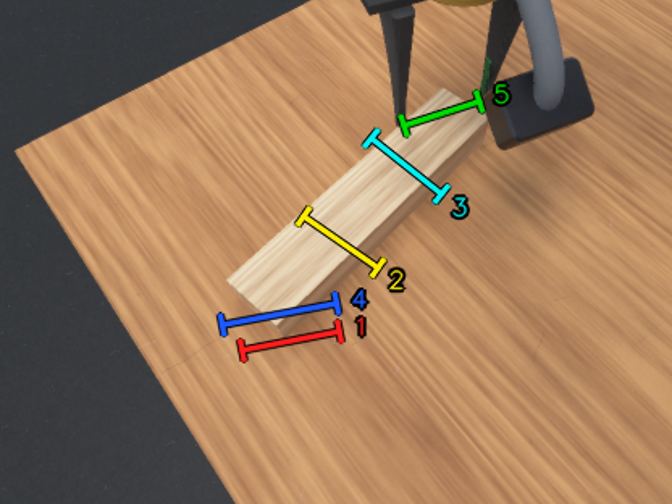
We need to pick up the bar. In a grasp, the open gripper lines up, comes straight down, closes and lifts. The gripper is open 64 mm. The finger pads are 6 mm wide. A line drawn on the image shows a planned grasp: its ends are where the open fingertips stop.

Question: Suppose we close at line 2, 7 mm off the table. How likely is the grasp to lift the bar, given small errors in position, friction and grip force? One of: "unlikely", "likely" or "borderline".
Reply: likely
